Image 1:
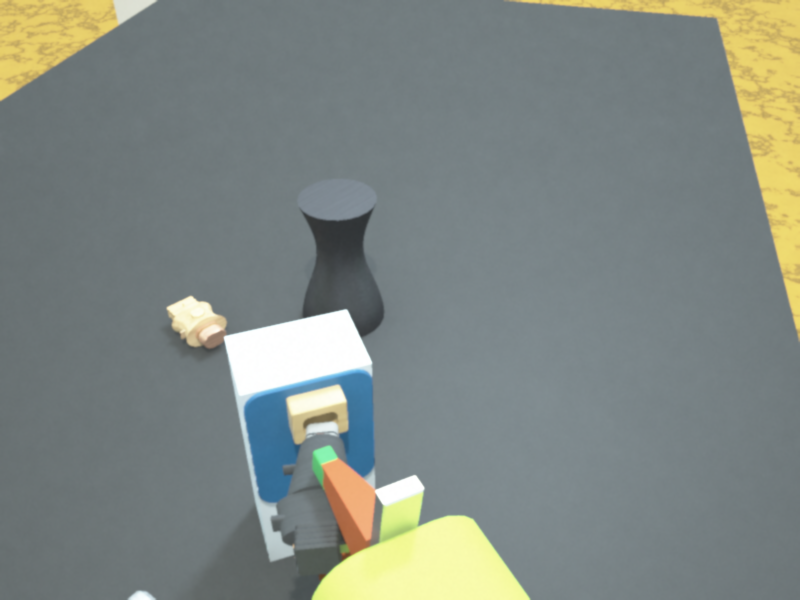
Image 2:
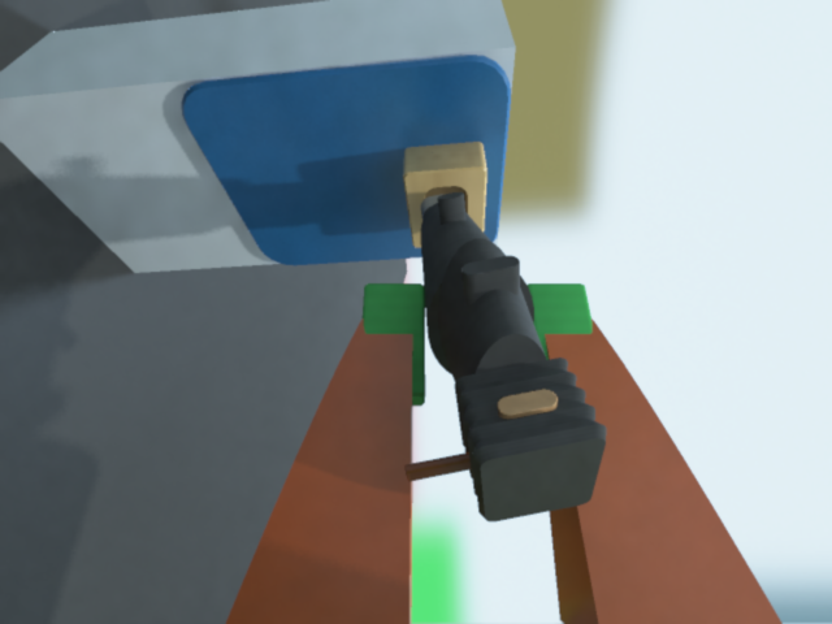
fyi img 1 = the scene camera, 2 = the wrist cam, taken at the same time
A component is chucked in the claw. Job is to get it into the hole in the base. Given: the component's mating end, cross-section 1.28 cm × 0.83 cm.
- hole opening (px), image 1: (320, 423)
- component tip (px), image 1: (322, 430)
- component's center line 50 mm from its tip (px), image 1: (319, 524)
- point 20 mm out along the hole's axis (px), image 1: (334, 460)
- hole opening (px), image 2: (446, 212)
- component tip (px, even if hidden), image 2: (440, 220)
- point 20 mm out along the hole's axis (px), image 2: (450, 276)
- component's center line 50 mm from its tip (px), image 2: (499, 375)
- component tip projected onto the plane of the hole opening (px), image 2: (439, 212)
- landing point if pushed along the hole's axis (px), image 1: (320, 425)

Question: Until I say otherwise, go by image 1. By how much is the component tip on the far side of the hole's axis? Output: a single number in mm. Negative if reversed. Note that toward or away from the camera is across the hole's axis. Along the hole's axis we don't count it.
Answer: 1.6

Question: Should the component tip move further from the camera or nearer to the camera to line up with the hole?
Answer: nearer

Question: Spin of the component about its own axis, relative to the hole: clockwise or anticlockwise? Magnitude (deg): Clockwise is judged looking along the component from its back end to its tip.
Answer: anticlockwise, 2 degrees

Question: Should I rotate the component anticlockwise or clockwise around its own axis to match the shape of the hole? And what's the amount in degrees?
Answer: clockwise, 2 degrees

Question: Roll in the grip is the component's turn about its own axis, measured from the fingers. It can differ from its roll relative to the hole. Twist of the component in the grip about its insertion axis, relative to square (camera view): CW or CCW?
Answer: CCW

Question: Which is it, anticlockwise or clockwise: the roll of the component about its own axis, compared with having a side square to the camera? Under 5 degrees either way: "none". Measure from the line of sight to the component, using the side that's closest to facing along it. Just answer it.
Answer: anticlockwise

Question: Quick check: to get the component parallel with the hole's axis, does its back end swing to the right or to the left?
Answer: right

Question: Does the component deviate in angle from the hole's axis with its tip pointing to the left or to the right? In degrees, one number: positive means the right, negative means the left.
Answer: 14

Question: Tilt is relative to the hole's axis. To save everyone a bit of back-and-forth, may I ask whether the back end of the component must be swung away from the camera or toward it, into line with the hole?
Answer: Away
